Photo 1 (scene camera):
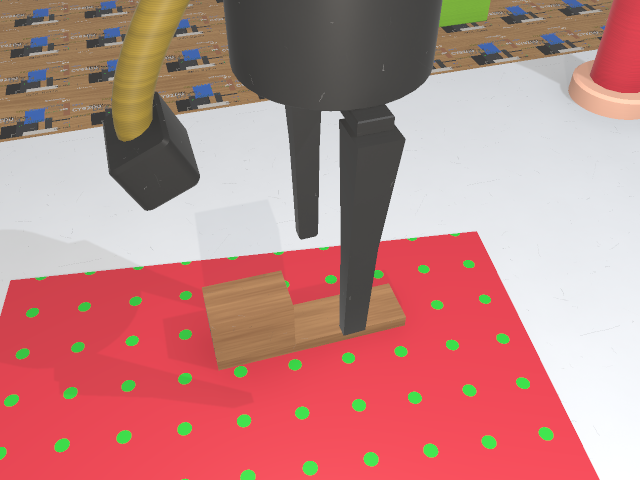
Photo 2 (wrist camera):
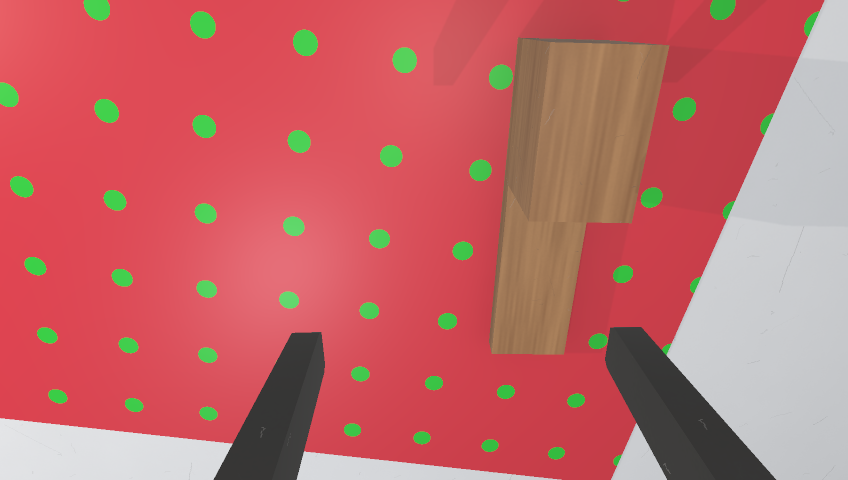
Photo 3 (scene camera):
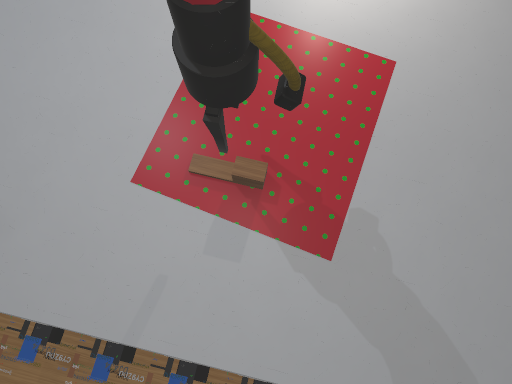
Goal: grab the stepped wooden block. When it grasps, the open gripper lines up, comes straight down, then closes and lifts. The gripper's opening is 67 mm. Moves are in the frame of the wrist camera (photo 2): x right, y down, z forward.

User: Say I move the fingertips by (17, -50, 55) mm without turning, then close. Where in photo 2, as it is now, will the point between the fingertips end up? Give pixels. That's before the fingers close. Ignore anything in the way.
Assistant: (501, 166)

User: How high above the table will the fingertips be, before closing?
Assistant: 21 mm

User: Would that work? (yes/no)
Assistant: no

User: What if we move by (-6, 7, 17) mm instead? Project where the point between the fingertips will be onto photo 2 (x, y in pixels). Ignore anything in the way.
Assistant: (436, 356)

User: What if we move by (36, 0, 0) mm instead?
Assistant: (618, 345)

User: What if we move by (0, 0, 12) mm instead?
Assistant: (461, 336)

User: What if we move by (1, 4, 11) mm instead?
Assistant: (466, 353)
